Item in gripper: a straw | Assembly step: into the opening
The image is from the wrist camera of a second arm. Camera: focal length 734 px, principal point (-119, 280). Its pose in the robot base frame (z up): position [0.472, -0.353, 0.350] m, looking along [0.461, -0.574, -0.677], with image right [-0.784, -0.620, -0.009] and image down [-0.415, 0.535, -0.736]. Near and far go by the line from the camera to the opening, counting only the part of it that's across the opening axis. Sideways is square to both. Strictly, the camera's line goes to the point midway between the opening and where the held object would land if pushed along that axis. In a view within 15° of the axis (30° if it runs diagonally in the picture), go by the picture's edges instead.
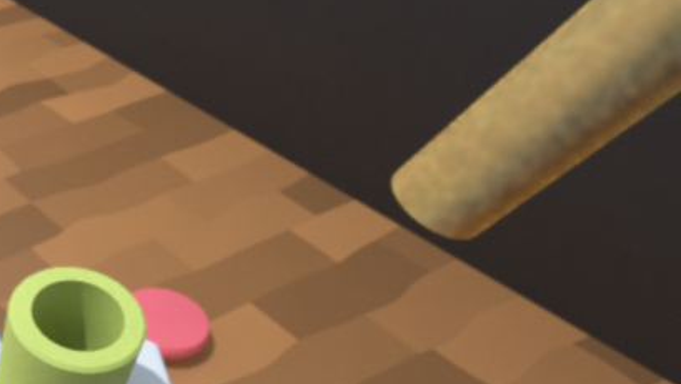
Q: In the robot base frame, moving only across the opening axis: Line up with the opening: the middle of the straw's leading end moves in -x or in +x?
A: +x
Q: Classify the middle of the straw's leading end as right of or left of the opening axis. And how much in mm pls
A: 23.6 mm right
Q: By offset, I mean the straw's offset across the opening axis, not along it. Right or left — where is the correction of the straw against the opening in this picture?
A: Left
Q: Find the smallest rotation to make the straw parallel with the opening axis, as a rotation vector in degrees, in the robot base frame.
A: [-1, 14, -1]
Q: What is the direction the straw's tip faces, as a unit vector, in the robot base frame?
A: [0.30, -0.05, -0.95]
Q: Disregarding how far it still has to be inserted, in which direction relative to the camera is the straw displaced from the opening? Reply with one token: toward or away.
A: away
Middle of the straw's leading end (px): (436, 202)
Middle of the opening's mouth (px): (77, 314)
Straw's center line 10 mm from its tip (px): (535, 123)
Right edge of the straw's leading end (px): (480, 228)
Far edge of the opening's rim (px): (97, 286)
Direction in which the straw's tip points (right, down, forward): [-0.19, 0.55, 0.81]
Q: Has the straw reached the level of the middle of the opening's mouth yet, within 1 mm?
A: No
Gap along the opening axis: 12.3 mm
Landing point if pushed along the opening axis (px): (370, 290)
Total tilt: 14 deg
